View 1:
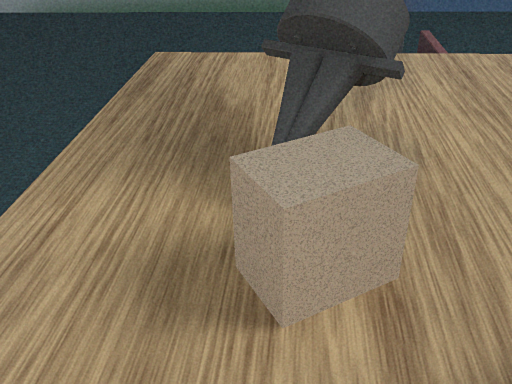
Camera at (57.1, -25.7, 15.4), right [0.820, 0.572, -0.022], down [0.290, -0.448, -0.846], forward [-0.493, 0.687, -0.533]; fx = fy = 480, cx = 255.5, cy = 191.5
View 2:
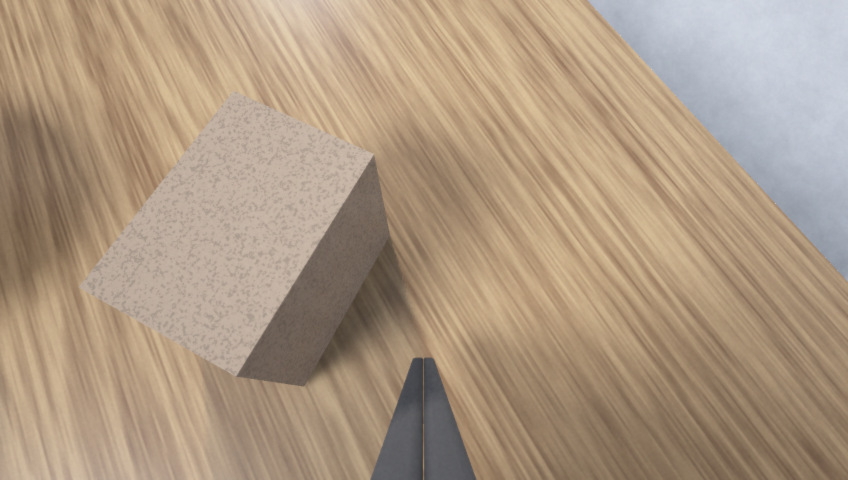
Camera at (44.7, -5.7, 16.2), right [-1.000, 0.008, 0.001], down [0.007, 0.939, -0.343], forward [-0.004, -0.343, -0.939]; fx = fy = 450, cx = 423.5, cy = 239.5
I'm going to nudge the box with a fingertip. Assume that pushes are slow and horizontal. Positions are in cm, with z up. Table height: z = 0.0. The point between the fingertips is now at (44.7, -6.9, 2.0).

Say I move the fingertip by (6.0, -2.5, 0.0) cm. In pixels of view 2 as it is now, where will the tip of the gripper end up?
(238, 286)

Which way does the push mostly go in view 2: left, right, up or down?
left

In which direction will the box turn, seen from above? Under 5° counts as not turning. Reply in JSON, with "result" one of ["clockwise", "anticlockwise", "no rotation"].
{"result": "clockwise"}
